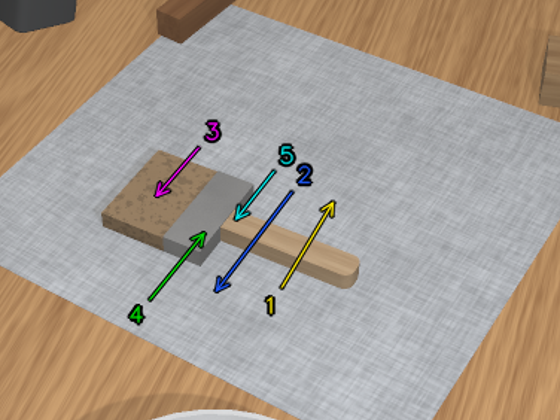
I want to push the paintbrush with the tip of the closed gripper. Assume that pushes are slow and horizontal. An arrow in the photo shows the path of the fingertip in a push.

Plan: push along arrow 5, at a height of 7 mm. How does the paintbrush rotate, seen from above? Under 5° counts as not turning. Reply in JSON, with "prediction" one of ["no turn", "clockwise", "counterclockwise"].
{"prediction": "clockwise"}

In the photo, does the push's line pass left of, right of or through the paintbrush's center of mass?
Right of it

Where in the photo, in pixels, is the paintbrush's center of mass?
(212, 218)

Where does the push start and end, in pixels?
From (274, 171) to (236, 218)
